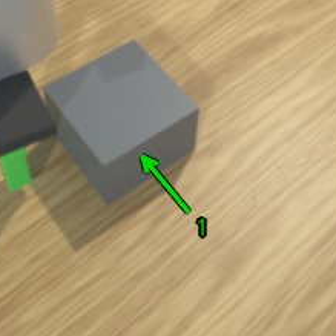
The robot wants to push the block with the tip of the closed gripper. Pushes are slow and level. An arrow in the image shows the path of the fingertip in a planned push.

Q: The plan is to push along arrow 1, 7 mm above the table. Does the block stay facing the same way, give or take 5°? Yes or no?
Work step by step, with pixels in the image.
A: The push goes from [187, 210] to [143, 157].
In the image, it goes mostly up.
The center of mass is at [121, 119]. Projected to the push's height, it's at [121, 131].
The push's line passes through the center of mass.
Pushing up, through the center of mass, slides it with almost no turn.
Answer: Yes
